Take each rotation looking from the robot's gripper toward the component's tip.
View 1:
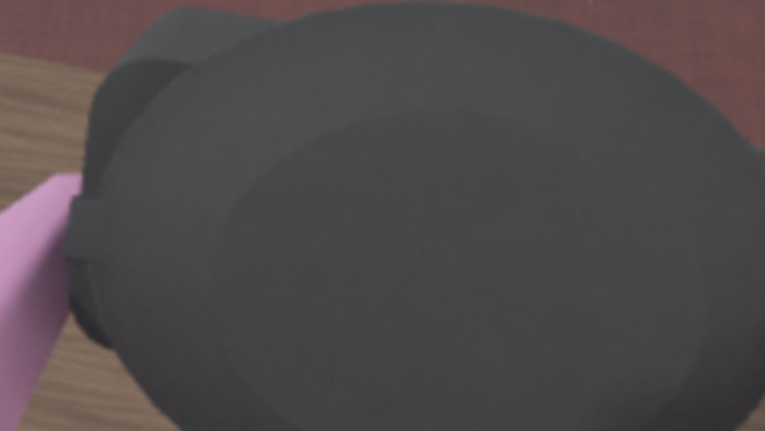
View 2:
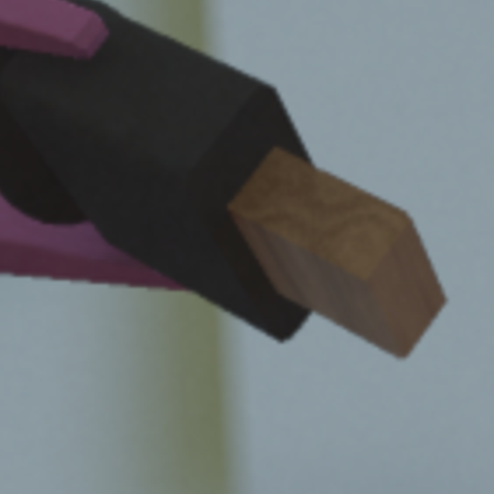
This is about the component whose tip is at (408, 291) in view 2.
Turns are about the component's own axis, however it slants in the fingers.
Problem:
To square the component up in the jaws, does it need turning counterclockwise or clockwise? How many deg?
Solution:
Counterclockwise, 8°
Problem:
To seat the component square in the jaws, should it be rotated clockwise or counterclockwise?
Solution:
Counterclockwise
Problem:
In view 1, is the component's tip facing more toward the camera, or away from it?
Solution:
Away
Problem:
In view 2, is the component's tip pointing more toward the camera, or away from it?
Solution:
Toward
